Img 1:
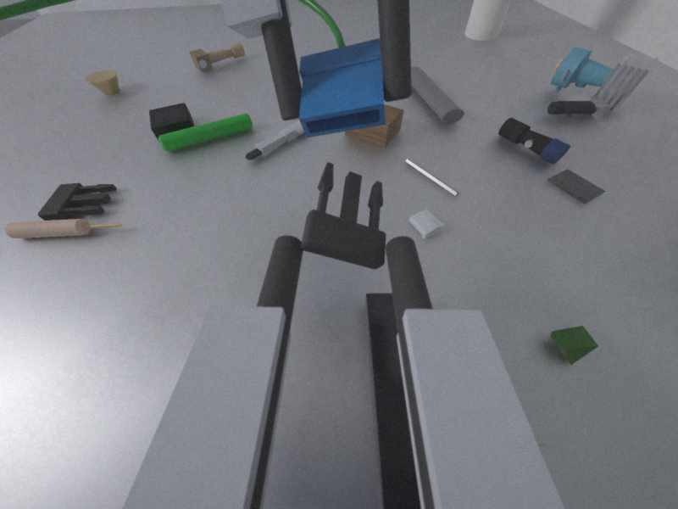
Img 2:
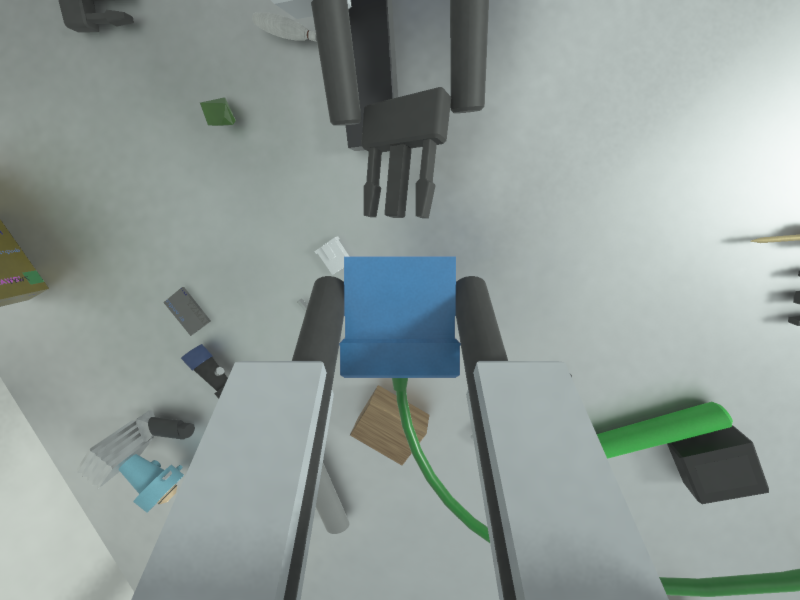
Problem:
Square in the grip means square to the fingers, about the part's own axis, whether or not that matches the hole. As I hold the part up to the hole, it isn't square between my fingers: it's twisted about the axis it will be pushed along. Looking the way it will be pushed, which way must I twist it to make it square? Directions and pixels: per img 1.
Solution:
Counterclockwise
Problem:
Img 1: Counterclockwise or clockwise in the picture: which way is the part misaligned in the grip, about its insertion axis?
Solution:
clockwise
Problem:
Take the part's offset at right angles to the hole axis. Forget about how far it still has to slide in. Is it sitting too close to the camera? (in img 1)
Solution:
No
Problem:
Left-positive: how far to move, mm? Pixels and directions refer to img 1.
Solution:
5.1 mm
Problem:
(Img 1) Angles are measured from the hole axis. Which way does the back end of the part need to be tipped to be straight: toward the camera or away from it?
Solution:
The back end needs to be tipped away from the camera.
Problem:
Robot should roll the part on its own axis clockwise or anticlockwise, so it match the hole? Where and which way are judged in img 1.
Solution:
anticlockwise
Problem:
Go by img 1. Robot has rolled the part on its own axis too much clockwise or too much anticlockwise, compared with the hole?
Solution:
clockwise
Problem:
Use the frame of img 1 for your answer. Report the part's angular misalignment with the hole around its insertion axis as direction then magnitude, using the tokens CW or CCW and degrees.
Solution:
CW 34
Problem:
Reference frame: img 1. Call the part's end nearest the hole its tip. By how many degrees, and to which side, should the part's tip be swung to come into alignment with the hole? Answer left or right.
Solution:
6 degrees, left
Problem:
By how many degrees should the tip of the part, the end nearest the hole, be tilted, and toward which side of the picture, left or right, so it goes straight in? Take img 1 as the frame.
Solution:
6° to the left
